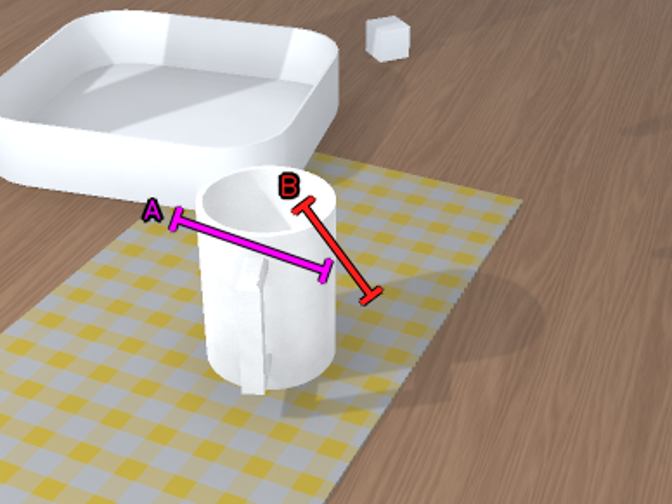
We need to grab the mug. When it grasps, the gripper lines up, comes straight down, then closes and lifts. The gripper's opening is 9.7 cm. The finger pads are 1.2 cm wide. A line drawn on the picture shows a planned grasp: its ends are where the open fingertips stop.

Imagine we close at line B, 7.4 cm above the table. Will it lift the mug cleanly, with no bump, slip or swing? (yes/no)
no
